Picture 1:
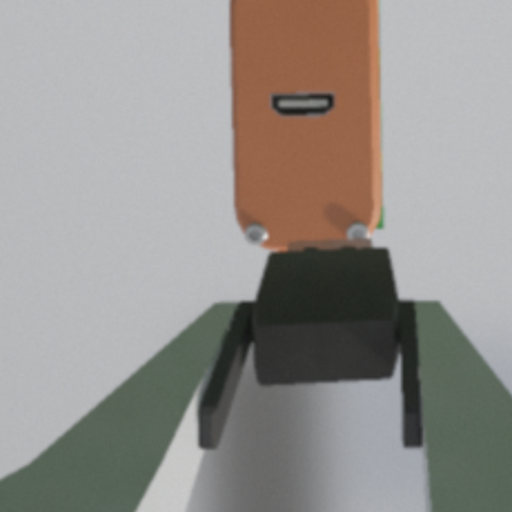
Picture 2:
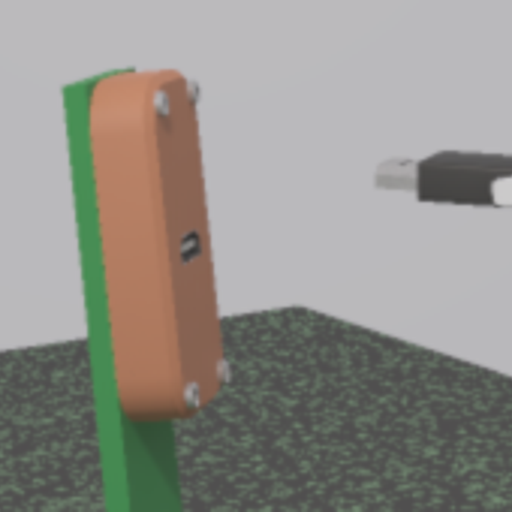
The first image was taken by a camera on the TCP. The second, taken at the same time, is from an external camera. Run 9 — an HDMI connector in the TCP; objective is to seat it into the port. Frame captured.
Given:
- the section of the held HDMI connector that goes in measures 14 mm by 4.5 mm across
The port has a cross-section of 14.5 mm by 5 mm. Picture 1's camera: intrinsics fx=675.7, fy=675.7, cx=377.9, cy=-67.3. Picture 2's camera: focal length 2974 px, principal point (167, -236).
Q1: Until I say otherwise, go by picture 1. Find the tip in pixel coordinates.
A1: (330, 253)
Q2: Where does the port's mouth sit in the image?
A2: (302, 104)
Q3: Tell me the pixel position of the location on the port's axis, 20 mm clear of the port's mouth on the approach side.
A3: (289, 132)
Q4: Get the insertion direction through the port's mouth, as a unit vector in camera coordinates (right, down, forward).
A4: [0.02, -0.03, 1.00]
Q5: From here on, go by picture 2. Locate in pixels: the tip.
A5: (384, 172)
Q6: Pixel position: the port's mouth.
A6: (190, 246)
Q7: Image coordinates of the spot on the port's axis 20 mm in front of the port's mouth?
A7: (285, 239)
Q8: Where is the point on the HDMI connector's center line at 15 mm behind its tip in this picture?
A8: (458, 177)
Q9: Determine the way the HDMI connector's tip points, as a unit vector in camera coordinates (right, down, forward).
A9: [-0.94, -0.02, 0.34]
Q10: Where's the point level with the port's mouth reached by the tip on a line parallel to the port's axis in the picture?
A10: (170, 188)
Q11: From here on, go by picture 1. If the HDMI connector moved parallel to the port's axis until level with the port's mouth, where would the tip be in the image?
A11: (347, 159)
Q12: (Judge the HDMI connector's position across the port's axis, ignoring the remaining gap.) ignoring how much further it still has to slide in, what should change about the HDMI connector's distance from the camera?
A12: make it closer
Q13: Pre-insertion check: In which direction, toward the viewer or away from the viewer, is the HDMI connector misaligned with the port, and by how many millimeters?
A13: Away from the viewer, 9.3 mm
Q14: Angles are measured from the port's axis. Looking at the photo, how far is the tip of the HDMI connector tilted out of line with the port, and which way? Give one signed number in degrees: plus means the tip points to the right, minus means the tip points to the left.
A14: -2°
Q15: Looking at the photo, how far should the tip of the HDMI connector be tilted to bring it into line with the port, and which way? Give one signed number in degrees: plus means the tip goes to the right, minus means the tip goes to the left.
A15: 2°
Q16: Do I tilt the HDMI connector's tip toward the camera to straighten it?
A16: Yes.
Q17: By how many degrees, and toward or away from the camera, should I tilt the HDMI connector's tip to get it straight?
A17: 9 degrees, toward the camera.
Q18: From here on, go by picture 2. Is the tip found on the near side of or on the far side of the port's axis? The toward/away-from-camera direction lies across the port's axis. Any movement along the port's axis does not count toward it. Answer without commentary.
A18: near side
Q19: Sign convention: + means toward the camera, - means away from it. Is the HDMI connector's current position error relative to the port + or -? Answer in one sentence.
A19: The error is +.
